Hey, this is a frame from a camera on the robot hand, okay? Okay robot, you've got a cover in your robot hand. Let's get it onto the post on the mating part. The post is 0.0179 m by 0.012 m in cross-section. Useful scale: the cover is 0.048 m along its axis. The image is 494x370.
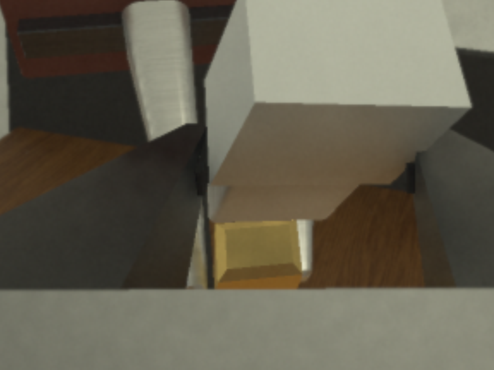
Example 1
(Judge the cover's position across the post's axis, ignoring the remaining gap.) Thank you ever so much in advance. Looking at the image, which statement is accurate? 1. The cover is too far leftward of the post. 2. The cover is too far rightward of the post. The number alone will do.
1
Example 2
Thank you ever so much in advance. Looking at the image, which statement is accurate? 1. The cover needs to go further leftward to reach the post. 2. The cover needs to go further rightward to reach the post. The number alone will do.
2
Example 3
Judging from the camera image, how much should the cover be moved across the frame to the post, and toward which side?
1.0 mm toward the right
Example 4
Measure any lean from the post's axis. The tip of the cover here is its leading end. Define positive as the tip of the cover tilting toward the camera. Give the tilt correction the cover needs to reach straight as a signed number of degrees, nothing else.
-2
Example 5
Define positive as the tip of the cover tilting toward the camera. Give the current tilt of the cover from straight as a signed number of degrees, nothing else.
2
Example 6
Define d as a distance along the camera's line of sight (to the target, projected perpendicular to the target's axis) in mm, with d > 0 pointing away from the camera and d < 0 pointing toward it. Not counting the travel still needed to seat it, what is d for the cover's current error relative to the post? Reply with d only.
4.3
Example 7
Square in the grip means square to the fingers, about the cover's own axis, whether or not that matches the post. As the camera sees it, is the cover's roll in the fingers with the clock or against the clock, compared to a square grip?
against the clock
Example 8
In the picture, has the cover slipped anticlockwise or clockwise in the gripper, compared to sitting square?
anticlockwise
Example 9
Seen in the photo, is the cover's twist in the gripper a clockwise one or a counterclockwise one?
It's a counterclockwise twist.
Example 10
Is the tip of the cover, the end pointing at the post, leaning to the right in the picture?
No
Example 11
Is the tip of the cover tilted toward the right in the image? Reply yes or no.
no
